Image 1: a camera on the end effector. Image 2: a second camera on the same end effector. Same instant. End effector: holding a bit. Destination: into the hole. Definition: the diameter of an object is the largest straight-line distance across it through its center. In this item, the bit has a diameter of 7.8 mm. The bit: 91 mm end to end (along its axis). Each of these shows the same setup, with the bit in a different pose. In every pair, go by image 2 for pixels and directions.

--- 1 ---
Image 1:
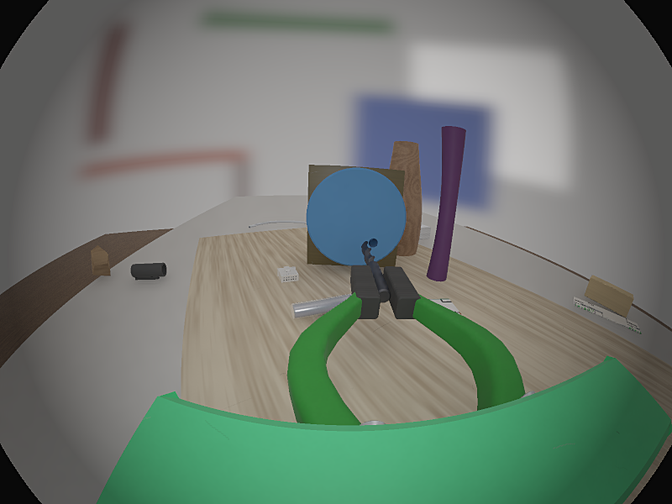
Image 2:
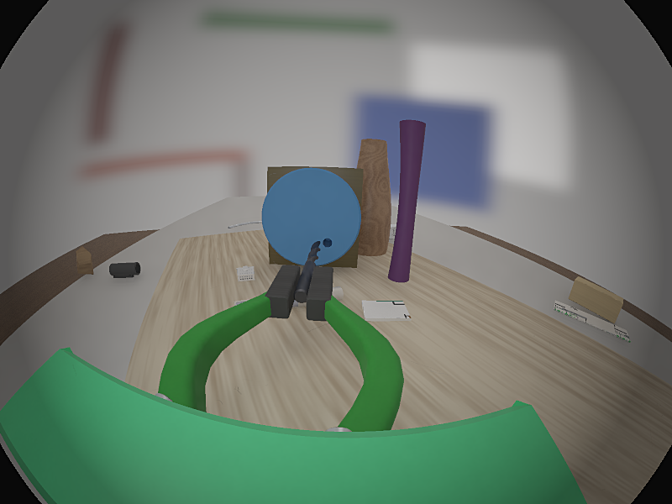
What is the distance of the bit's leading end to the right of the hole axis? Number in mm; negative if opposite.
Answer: -8.2
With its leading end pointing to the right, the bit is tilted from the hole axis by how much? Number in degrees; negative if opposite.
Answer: 0
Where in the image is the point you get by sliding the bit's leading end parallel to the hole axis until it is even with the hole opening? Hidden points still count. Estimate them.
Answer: (317,242)

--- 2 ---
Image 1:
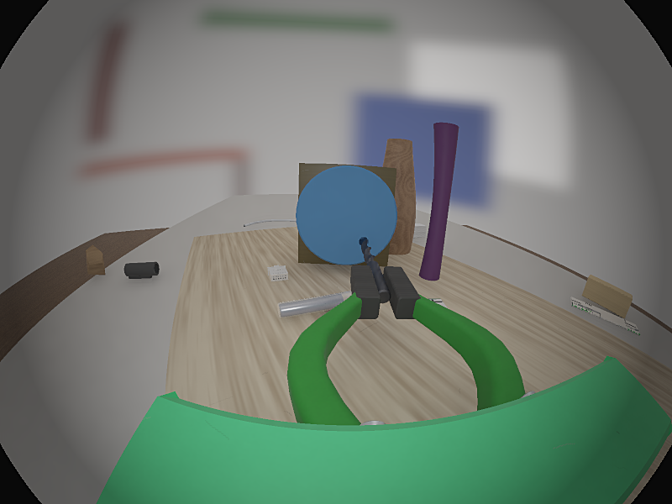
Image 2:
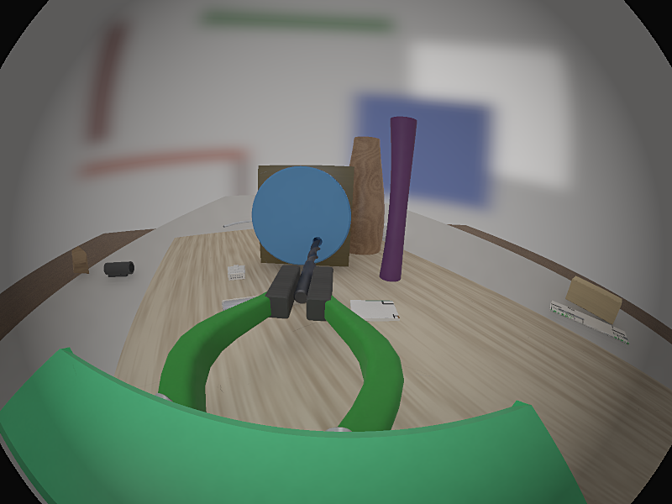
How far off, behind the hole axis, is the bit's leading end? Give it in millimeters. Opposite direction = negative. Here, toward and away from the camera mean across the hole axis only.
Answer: 0.0
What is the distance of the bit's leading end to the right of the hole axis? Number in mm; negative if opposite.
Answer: 0.0
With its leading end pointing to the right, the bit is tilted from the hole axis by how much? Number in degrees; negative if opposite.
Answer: 0
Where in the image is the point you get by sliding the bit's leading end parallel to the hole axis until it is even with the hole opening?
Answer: (317,241)

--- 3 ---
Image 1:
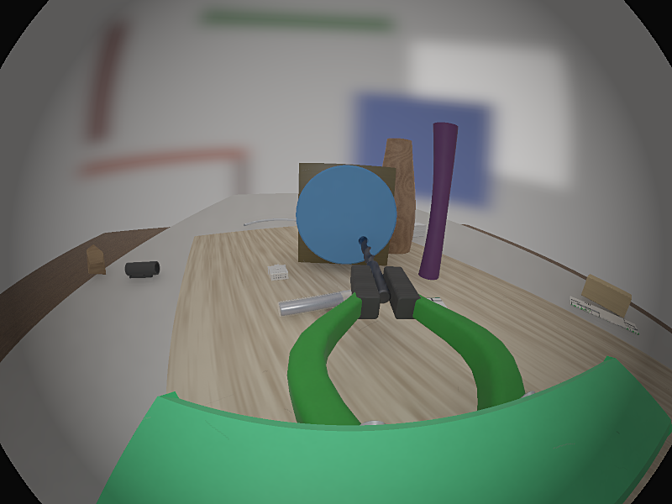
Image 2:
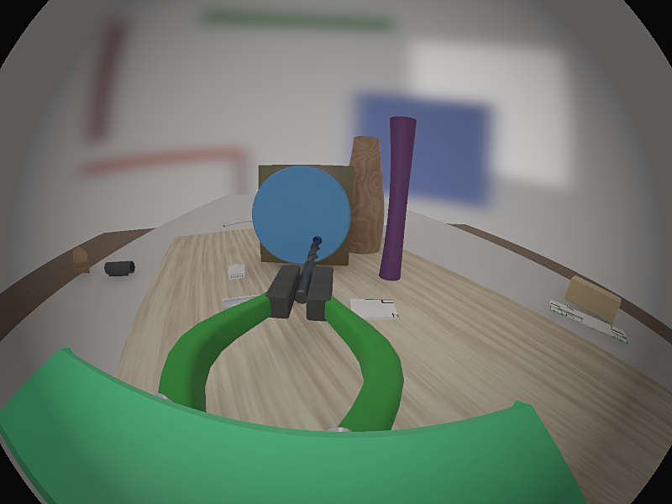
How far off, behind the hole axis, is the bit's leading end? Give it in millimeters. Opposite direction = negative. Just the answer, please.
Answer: 0.0
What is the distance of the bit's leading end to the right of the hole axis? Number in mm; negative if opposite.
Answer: 0.0
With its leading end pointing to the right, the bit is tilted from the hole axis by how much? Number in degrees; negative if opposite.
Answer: 0
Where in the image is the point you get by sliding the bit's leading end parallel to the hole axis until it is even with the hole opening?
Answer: (317,241)

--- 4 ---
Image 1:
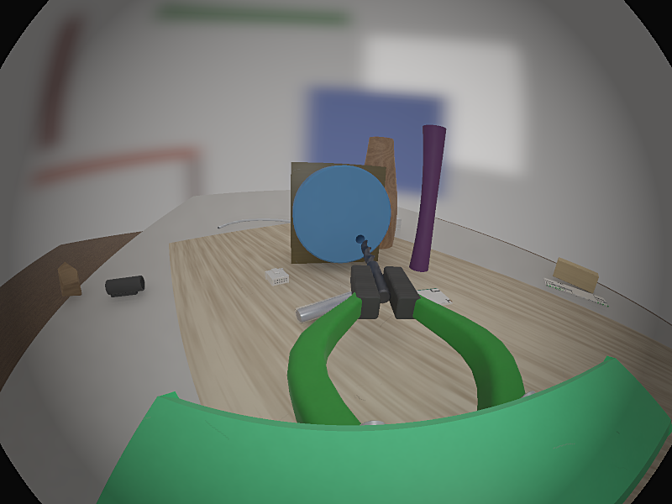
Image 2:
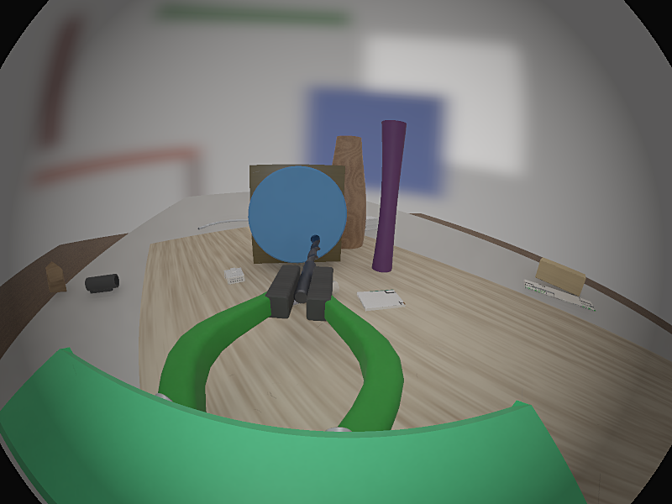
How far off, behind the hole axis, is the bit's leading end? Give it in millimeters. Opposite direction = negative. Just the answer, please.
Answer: 0.0
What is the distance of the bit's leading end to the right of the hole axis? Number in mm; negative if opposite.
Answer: 0.0
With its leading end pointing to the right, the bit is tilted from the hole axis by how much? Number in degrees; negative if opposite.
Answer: 10
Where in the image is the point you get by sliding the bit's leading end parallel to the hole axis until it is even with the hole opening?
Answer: (315,239)
